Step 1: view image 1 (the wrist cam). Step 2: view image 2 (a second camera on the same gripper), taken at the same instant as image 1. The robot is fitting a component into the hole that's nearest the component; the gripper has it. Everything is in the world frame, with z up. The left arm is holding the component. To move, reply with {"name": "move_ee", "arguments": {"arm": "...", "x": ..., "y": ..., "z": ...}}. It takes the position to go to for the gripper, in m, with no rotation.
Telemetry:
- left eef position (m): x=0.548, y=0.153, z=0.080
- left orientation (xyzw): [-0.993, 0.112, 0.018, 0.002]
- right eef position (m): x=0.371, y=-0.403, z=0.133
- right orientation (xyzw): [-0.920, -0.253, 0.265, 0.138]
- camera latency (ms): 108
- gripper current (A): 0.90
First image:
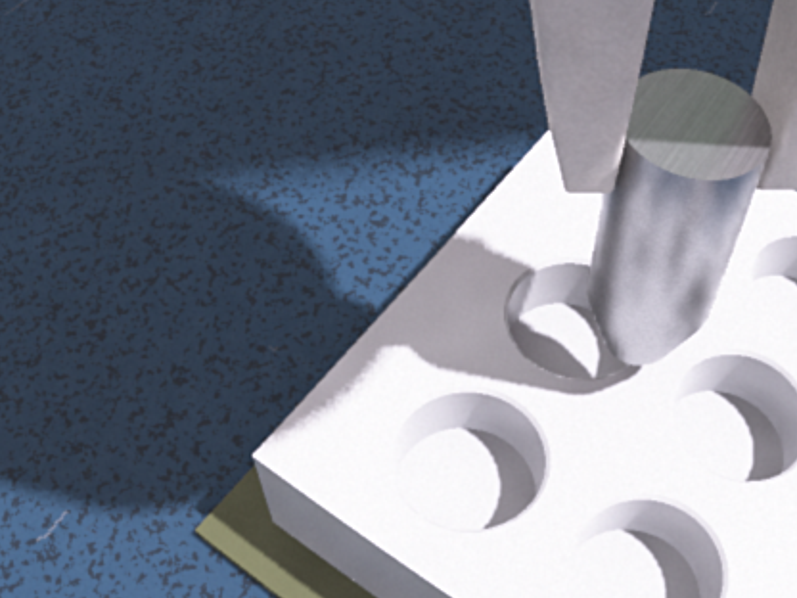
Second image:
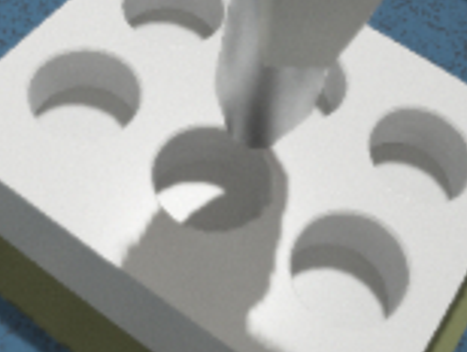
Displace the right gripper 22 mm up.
{"name": "move_ee", "arguments": {"arm": "right", "x": 0.371, "y": -0.403, "z": 0.155}}

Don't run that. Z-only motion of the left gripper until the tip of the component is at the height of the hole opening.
{"name": "move_ee", "arguments": {"arm": "left", "x": 0.548, "y": 0.153, "z": 0.073}}
